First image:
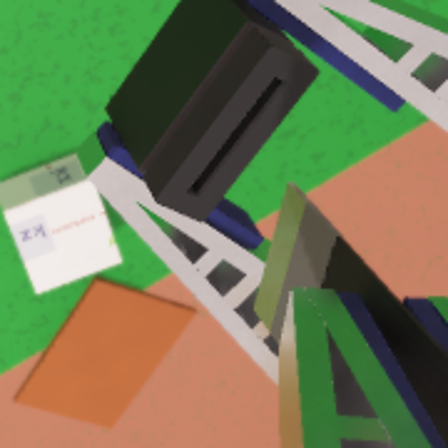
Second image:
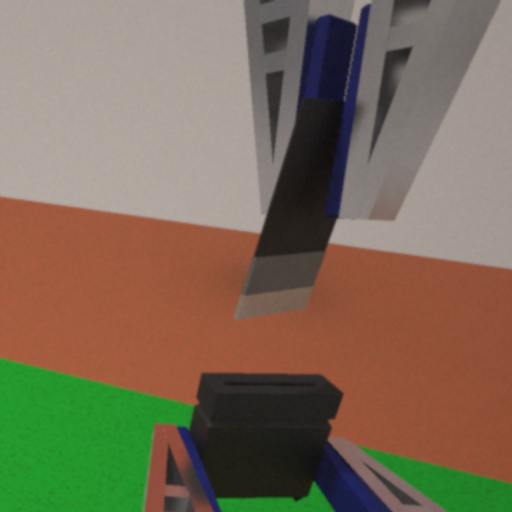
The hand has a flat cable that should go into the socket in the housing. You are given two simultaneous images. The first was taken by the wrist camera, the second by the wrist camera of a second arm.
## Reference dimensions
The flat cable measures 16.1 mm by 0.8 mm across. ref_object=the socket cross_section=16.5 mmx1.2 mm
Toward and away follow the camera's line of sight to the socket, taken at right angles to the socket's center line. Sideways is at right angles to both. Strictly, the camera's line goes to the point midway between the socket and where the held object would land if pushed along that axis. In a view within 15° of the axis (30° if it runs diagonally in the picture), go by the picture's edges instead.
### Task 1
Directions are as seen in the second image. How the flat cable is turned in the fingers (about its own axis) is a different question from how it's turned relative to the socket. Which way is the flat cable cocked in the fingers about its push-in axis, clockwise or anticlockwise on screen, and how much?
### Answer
clockwise, 2.4°
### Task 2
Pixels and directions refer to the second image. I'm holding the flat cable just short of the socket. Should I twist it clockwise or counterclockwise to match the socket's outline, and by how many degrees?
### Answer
Clockwise, 24.3 degrees.
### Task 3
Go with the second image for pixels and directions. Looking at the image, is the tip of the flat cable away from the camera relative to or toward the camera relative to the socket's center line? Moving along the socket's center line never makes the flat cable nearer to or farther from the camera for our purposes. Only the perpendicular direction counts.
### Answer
Toward
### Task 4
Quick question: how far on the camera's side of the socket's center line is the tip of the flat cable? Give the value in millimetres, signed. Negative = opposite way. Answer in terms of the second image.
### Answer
+4.3
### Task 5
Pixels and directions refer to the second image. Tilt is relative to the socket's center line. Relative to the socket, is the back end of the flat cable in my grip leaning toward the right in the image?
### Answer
Yes
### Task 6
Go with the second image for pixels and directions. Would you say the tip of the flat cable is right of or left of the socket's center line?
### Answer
Left
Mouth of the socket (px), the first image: (235, 138)
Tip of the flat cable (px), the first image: (273, 247)
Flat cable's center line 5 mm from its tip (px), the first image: (295, 275)
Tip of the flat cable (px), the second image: (270, 313)
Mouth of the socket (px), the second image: (271, 383)
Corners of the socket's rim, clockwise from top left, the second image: (223, 381), (314, 382), (318, 385), (226, 384)
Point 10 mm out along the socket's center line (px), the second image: (285, 331)
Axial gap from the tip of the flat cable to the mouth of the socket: 14.0 mm
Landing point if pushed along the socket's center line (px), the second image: (250, 389)
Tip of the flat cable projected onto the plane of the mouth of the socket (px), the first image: (225, 176)
